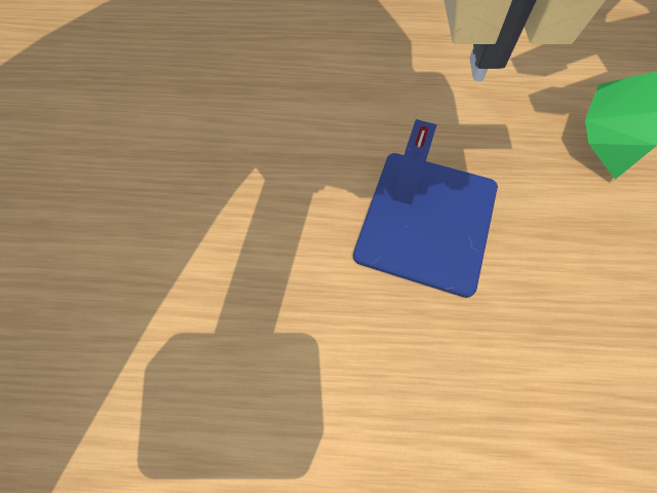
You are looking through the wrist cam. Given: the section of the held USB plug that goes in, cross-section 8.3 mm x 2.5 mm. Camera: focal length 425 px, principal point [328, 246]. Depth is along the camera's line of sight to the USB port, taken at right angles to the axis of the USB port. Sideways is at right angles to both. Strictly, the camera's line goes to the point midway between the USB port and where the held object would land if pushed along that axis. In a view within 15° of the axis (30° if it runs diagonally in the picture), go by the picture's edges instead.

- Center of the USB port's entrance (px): [421, 136]
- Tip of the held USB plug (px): [476, 68]
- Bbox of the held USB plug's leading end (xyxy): [469, 55, 483, 82]
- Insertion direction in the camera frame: [0.00, 0.44, 0.90]
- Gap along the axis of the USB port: 33.1 mm
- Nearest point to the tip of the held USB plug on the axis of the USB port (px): [448, 43]
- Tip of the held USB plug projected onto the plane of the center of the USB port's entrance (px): [441, 158]
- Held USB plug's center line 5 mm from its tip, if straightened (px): [483, 50]

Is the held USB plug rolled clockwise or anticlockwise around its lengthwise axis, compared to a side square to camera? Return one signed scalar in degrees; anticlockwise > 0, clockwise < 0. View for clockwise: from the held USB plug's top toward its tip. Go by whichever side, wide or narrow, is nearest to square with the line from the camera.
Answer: 23

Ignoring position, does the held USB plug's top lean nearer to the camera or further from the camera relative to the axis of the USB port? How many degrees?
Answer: Nearer, 4 deg

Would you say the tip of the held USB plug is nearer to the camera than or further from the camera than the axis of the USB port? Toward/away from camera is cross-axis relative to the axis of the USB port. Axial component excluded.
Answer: Nearer

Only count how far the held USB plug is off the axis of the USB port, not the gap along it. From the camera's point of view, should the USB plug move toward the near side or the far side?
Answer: Toward the far side.

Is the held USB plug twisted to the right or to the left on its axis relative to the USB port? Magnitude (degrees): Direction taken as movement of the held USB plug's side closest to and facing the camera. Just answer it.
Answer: Right, 19 deg

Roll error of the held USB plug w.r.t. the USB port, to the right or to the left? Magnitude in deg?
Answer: Right, 19 deg

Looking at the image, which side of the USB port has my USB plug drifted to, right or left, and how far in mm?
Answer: Right, 7.9 mm

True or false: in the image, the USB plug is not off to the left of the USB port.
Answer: True
